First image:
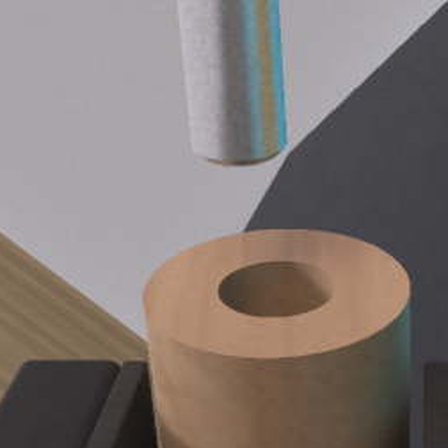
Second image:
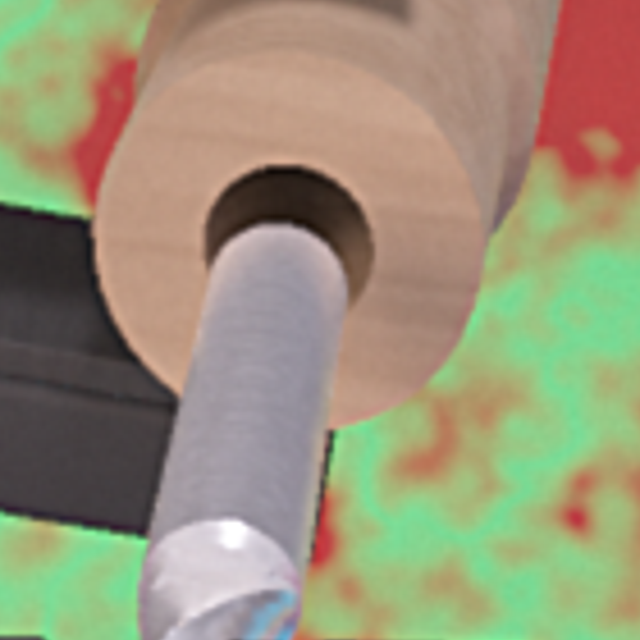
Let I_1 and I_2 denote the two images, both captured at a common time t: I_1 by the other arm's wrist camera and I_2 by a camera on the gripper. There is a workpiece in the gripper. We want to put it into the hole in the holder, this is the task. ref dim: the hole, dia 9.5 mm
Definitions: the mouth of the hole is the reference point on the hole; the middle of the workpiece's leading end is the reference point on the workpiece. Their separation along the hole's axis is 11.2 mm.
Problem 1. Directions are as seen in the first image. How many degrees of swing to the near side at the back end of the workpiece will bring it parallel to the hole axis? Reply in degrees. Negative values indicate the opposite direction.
3

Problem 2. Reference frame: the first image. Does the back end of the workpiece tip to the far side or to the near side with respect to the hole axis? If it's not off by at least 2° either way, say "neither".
Far side

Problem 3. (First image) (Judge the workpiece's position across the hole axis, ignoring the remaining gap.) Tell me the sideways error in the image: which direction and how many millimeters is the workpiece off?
Left, 2 mm

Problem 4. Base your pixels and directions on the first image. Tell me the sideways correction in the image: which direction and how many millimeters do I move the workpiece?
Right, 2 mm

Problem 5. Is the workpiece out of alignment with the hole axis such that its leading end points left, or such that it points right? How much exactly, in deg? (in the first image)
0°

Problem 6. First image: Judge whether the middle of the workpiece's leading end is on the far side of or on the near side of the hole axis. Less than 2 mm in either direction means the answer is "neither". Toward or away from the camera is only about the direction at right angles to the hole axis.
neither

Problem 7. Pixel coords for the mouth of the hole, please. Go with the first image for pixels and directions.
[276, 288]

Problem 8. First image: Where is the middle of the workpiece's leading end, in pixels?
[240, 153]

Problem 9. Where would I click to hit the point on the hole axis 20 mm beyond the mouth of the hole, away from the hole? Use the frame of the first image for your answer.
[260, 37]

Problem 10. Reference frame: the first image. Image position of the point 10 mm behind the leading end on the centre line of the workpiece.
[229, 16]

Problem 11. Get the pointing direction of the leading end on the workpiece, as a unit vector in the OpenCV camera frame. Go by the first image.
[0.01, 0.82, 0.57]

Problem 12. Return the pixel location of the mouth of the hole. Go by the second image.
[288, 248]

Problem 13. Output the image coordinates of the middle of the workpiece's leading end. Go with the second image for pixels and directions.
[278, 287]

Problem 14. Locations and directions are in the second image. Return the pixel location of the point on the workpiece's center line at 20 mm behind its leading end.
[249, 443]

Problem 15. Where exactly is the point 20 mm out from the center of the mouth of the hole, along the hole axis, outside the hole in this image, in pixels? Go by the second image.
[240, 389]

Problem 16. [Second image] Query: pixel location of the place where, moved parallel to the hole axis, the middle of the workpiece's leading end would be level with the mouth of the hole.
[303, 213]

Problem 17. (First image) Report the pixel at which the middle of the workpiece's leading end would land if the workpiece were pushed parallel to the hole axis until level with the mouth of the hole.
[250, 285]

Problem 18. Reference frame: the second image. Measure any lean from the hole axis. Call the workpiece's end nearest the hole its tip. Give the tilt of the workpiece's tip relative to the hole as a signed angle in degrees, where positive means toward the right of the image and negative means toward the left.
-3°

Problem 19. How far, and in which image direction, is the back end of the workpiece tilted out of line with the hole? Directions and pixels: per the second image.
3° to the right

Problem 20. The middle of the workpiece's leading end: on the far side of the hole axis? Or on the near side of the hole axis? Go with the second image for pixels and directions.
Near side

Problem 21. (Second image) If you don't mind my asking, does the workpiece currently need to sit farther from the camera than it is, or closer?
farther
